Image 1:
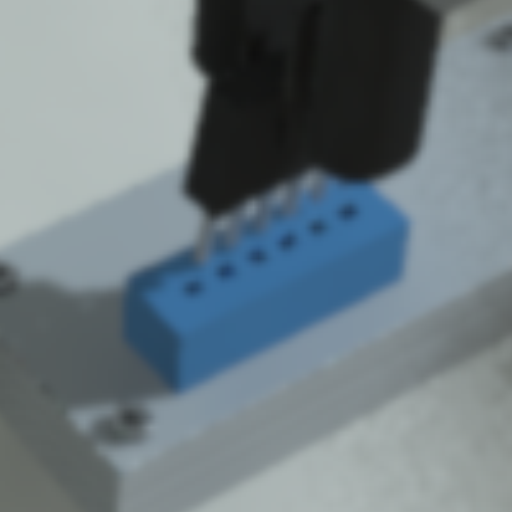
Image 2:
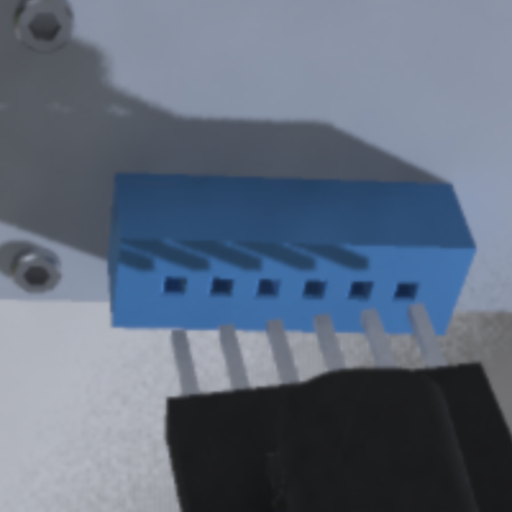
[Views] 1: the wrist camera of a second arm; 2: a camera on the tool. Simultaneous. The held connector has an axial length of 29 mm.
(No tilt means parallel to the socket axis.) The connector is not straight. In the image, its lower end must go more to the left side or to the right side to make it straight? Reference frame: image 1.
right

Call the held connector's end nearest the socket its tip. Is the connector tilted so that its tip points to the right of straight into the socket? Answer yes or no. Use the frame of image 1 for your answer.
no

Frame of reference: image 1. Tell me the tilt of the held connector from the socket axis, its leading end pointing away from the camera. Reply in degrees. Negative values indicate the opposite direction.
-1

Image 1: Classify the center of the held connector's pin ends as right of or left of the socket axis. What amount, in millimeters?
0.0 mm

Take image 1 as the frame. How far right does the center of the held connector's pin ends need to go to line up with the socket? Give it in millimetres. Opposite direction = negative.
0.0

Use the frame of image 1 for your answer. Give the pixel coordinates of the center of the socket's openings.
[270, 248]

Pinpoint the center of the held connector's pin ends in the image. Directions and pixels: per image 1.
[274, 220]

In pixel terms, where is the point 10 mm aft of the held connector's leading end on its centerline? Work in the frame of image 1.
[288, 164]

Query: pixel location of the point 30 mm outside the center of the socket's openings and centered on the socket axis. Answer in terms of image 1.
[288, 73]

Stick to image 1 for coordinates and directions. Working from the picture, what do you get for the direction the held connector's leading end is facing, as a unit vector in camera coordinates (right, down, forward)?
[-0.18, 0.68, 0.71]

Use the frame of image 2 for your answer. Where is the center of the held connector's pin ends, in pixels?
[297, 321]

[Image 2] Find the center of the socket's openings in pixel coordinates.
[290, 289]

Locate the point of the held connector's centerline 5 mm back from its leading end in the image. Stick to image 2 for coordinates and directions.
[308, 357]

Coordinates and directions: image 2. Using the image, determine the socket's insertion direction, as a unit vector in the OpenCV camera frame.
[-0.05, -0.75, 0.66]

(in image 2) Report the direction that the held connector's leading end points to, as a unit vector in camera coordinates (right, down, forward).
[-0.14, -0.79, 0.60]

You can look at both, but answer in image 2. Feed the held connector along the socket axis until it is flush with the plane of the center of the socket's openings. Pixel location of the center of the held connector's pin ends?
[290, 289]

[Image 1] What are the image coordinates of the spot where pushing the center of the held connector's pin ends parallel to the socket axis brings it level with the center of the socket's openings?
[271, 248]

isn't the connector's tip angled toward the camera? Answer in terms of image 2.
yes

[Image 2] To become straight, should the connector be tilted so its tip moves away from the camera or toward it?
It should be tilted so its tip moves away from the camera.
